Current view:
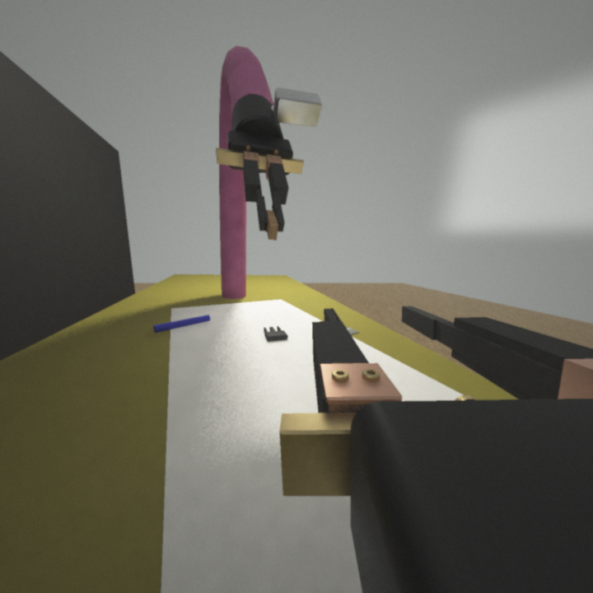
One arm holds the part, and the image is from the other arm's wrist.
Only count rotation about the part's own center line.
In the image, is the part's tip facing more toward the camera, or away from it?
Toward
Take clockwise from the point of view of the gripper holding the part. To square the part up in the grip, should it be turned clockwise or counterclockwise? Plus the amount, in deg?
4° clockwise
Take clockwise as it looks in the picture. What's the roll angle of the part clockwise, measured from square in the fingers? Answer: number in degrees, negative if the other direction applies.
4
